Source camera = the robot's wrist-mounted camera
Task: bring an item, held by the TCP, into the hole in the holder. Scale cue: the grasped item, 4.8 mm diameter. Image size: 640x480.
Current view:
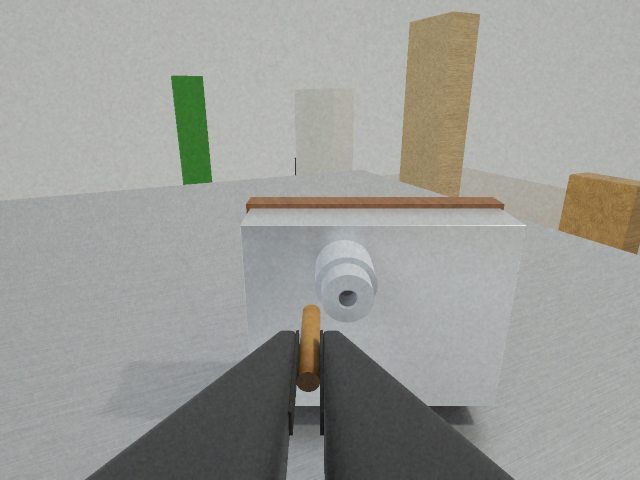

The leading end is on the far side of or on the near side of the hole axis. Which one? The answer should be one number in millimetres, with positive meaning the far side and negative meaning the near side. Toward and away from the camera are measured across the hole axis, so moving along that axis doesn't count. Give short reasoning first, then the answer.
Leading end at [311, 312], hole at [348, 299]
Gap along the axis ≈ 9.3 mm
Pushed straight in, it lands at [312, 296]
Its miss has a component of 4.5 px to the near side
Scale that way ≈ 3.04 px/mm
Offset = 4.5 / 3.04 = 1.5 mm
=> -1.5
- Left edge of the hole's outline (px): [338, 299]
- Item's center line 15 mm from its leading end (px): [310, 342]
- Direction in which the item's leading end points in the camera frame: [0.00, -0.31, 0.95]
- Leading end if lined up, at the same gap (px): [350, 315]
